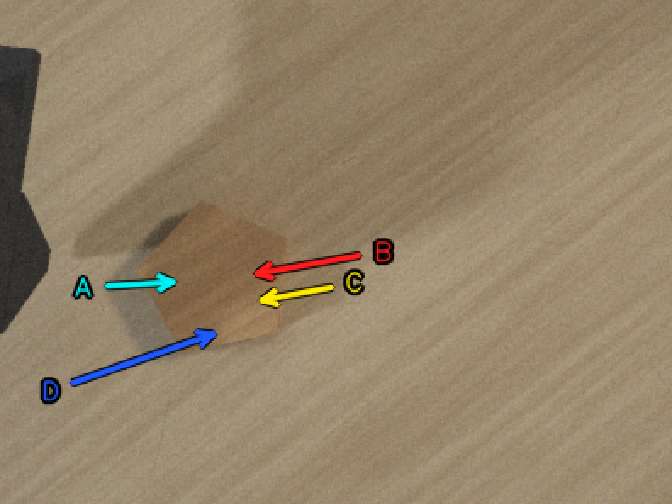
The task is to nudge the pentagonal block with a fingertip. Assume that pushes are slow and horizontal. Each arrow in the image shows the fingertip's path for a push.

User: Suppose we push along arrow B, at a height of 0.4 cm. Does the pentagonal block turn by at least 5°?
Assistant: No
